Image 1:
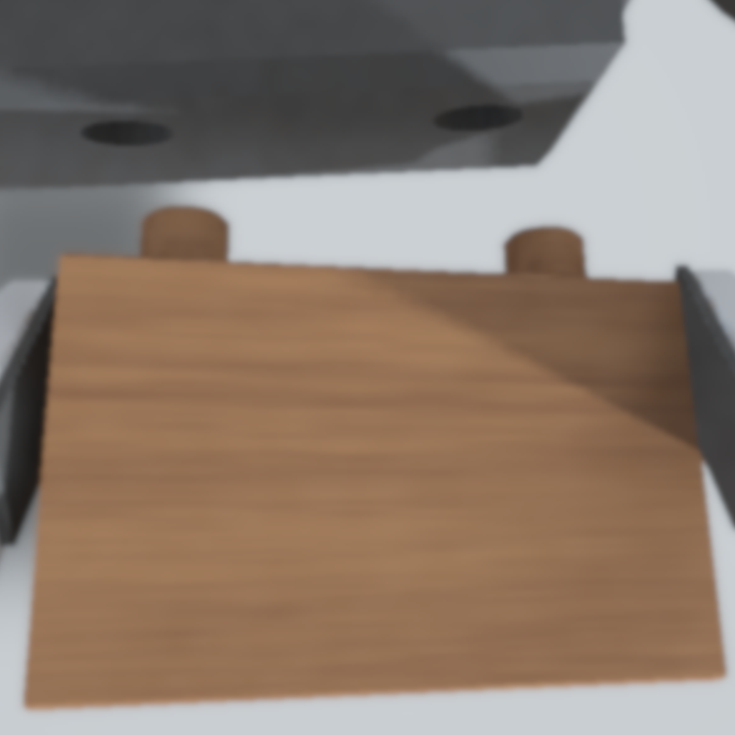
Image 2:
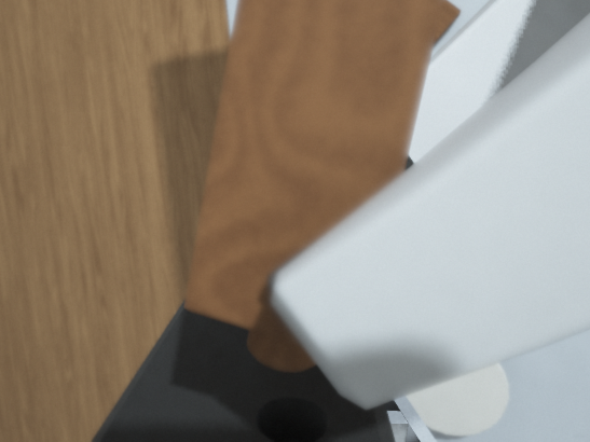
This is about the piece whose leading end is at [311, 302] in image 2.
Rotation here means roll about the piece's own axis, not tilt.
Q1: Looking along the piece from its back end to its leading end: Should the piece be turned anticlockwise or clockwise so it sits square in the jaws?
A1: Anticlockwise

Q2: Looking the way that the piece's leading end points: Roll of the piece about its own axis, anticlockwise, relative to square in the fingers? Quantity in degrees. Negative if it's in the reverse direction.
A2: -12
